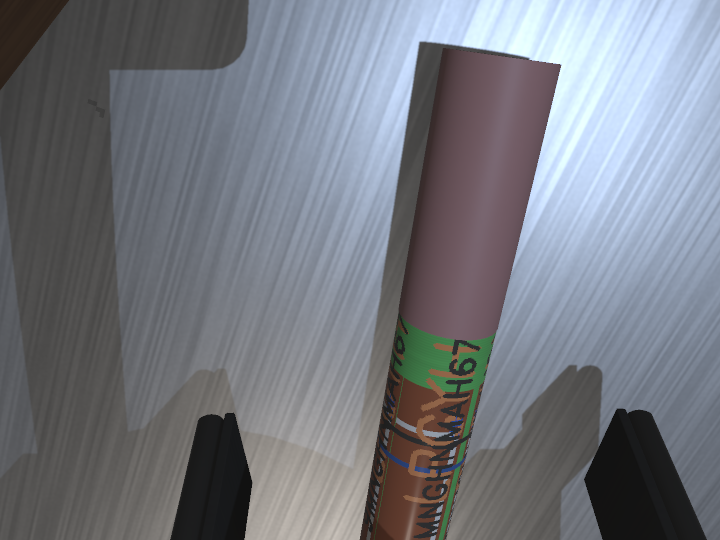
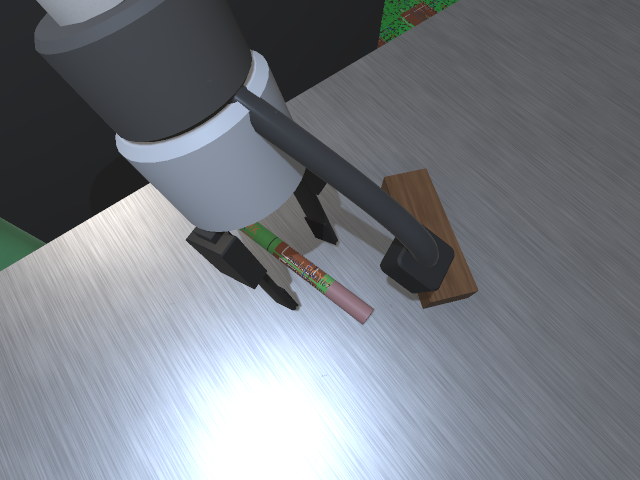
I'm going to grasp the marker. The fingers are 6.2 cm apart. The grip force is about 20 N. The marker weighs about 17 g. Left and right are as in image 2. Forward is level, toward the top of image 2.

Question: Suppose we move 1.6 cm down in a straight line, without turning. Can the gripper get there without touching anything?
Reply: No
